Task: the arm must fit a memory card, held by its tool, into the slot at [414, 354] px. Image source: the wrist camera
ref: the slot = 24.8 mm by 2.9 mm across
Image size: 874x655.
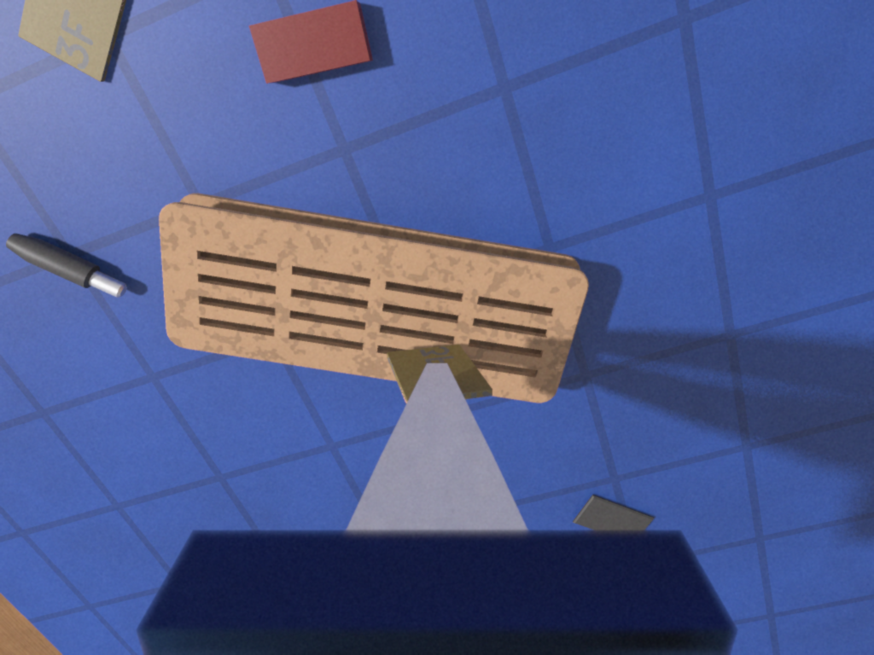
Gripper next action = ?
Swing the memory card's tail end 16 degrees to the left and 6 degrees further from the camera, pivoting on its leading end. Roll it 9 degrees clockwise, as seen from its tail end. Shift the memory card 2.9 mm to the left and 4.4 mm further from the camera. Then slide it straight in.
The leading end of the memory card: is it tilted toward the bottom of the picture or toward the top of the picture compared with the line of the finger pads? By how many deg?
0 degrees
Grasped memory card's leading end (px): (423, 350)
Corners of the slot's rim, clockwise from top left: (377, 345), (451, 356), (449, 364), (376, 352)
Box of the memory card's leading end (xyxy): [386, 344, 458, 357]
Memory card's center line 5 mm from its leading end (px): (427, 357)
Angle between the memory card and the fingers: 15 degrees
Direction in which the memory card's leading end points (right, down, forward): [-0.26, -0.36, 0.90]
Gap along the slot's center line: 4.5 mm
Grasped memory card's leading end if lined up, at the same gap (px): (413, 361)
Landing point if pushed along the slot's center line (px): (424, 344)
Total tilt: 17 degrees
